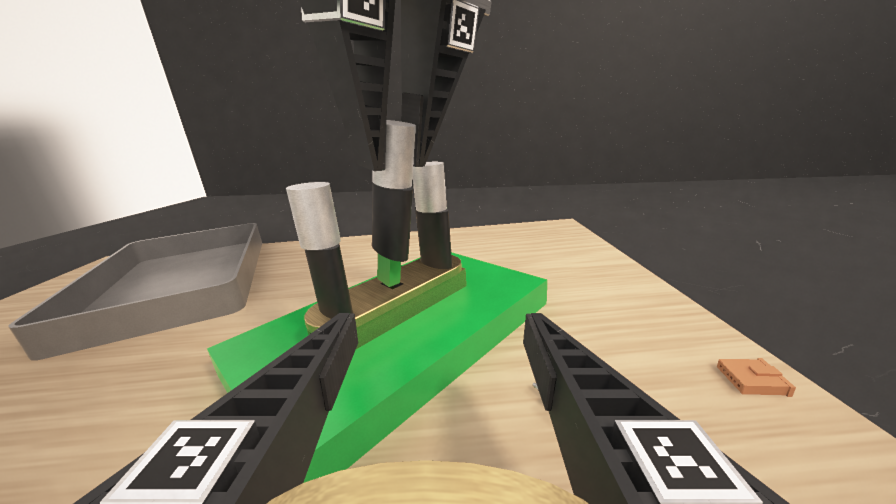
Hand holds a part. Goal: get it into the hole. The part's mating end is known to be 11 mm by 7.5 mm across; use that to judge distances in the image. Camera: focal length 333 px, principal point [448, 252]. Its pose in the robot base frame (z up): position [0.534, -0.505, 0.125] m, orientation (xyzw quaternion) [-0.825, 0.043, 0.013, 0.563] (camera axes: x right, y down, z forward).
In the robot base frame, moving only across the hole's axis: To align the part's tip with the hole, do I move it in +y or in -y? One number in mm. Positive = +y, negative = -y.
10
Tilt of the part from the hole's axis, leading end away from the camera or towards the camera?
Away
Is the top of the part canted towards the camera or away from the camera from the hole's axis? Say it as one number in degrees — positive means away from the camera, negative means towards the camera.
-7
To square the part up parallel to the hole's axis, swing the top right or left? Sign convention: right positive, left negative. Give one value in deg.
-9
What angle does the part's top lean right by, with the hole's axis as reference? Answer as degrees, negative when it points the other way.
9
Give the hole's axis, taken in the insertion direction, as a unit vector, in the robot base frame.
[0.00, 0.00, -1.00]
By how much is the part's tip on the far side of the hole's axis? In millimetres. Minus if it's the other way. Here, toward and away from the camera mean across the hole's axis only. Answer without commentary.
-10
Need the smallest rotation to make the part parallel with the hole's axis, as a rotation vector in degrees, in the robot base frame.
[-5, -10, 0]
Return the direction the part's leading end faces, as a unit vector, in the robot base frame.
[-0.17, 0.09, -0.98]
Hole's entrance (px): [392, 283]
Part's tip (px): [388, 280]
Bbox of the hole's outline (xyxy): [379, 278, 404, 289]
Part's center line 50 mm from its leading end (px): [391, 193]
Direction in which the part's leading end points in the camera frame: [-0.11, 0.89, 0.44]
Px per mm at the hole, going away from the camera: 0.7
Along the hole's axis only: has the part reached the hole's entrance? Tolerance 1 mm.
No
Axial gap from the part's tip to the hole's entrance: 7 mm
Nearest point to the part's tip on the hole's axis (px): [390, 273]
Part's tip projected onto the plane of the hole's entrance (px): [390, 291]
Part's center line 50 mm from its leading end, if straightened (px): [375, 191]
